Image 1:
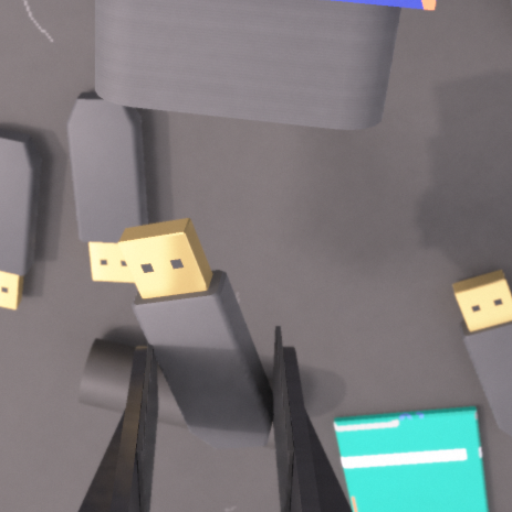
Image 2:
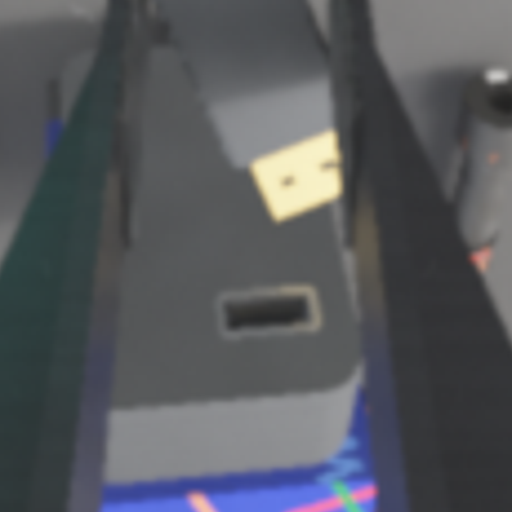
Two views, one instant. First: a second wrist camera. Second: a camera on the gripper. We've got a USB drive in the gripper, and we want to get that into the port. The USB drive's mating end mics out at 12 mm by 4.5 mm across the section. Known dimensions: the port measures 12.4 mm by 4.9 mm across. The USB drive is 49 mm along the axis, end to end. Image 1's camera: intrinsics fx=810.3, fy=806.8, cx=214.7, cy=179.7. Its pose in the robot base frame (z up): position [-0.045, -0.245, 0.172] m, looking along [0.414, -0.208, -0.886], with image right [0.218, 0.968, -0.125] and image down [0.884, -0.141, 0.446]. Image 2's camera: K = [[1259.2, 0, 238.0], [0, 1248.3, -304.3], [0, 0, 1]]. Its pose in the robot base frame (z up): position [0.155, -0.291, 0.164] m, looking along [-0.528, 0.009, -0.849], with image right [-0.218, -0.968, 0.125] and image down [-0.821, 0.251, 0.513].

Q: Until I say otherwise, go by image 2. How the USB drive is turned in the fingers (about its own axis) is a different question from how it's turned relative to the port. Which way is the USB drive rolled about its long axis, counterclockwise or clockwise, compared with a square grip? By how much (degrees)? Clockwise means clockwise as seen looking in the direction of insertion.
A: 12° counterclockwise
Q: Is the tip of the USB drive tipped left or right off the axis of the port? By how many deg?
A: 22° right
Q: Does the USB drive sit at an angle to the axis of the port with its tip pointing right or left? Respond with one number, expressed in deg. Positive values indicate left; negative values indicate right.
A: -22
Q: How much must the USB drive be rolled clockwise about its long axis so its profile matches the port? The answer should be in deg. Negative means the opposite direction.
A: +5
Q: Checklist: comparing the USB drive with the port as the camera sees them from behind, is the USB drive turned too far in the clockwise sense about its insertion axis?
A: No
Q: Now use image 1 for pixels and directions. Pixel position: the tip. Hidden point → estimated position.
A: (153, 230)
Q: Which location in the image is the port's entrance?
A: (187, 81)
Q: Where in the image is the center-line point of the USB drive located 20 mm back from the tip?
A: (193, 322)
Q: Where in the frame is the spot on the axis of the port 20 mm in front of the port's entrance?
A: (180, 199)
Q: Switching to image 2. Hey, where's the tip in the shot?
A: (315, 188)
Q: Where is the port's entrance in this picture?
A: (268, 311)
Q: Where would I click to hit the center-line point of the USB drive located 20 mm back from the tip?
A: (269, 83)
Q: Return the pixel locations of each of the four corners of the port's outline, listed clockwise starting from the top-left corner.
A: (222, 298), (308, 292), (314, 324), (226, 331)
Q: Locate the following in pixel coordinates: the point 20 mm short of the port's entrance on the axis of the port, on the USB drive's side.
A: (279, 219)
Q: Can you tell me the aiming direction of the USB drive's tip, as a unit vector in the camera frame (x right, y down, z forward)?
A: [0.31, 0.83, 0.47]
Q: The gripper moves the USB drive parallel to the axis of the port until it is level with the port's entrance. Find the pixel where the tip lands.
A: (297, 310)
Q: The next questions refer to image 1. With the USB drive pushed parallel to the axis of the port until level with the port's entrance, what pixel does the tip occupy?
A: (158, 78)
